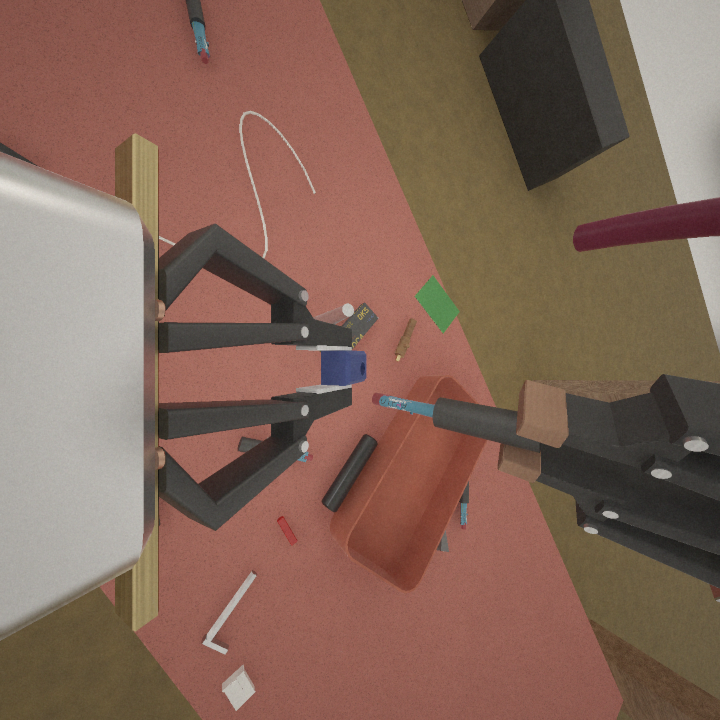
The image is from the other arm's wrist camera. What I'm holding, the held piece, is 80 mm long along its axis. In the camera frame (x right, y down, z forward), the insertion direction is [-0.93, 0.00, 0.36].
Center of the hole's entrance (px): (363, 368)
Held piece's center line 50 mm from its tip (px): (464, 417)
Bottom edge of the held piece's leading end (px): (374, 404)
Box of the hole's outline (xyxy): [360, 362, 365, 375]
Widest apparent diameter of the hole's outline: 13 px
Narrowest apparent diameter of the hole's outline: 5 px
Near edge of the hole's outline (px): (360, 368)
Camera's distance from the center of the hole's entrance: 16.7 cm
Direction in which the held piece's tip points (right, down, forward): [-0.79, -0.09, 0.61]
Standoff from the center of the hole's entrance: 7.2 mm
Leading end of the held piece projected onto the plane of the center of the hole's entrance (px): (363, 397)
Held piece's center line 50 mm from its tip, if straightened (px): (469, 403)

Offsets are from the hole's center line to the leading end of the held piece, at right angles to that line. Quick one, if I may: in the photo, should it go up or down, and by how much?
Up, 16.7 mm

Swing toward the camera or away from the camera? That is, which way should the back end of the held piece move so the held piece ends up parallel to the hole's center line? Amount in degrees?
Away, 16 degrees

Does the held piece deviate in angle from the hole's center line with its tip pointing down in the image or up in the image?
Up

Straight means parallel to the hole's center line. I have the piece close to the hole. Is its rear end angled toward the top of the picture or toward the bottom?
Bottom
